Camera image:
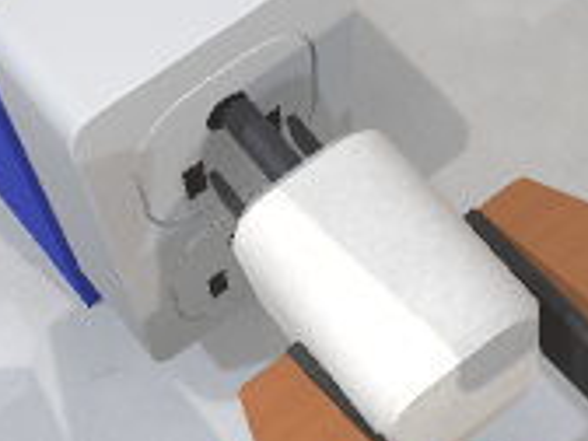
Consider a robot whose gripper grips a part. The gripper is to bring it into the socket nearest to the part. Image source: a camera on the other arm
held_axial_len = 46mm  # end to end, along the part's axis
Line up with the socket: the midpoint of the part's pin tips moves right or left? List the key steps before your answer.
Tip at [245, 134], socket at [230, 134]
Gap along the axis ≈ 1.0 mm
Pushed straight in, it lands at [241, 129]
Its miss has a component of 11.5 px right
Scale that way ≈ 7.74 px/mm
Offset = 11.5 / 7.74 = 1.5 mm
Answer: left
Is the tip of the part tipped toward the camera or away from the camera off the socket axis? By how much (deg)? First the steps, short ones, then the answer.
If it were straight, the part would be seen about 65° from end-on
It's seen about 58° from end-on
Its rear end leans 65 - 58 = 7° toward the camera, so its tip points away from the camera
Answer: away, 7 degrees
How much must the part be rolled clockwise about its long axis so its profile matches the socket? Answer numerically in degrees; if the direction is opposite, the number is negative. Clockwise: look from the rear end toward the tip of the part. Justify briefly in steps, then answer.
Across its tip, its midline runs from [201, 166] to [289, 102]
Matched to the socket, that would run from [200, 163] to [290, 106]
So it's rolled about 7° counterclockwise
Answer: 7
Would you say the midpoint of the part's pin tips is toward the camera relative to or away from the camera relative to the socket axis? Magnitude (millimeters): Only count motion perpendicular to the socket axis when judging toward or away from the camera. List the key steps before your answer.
Tip at [245, 134], socket at [230, 134]
Gap along the axis ≈ 1.0 mm
Pushed straight in, it lands at [241, 129]
Its miss has a component of 2.7 px away from the camera
Scale that way ≈ 3.39 px/mm
Offset = 2.7 / 3.39 = 0.8 mm
Answer: away, 0.8 mm
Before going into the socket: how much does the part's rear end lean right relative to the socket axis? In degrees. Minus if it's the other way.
-1
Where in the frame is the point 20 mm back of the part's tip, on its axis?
[335, 241]
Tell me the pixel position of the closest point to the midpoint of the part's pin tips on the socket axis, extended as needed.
[235, 140]
